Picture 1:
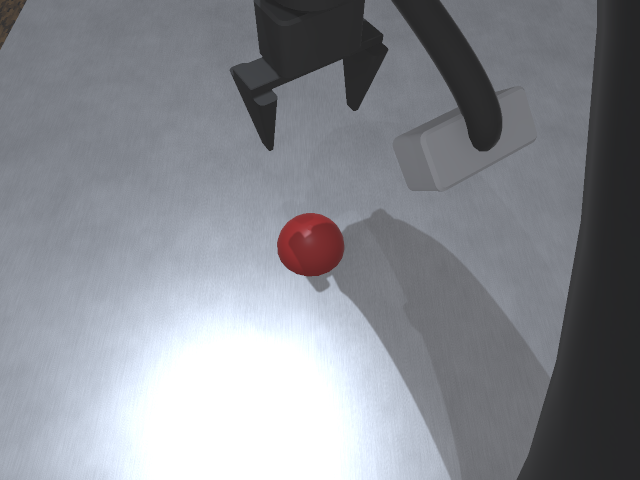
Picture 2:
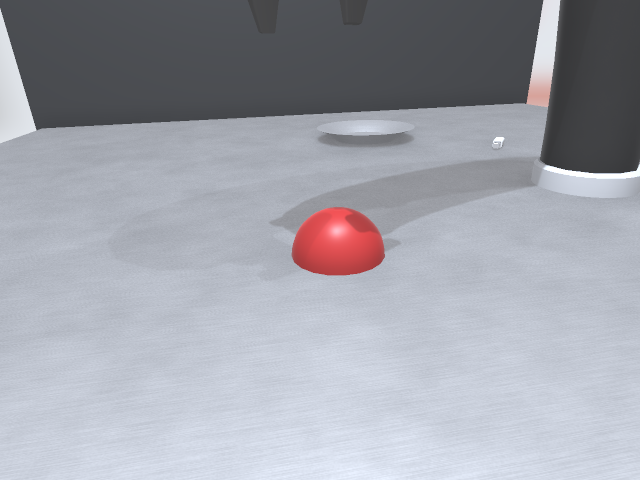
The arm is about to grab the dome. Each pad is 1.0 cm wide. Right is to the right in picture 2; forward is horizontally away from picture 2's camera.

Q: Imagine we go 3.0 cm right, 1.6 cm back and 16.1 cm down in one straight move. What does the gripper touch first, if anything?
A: The dome
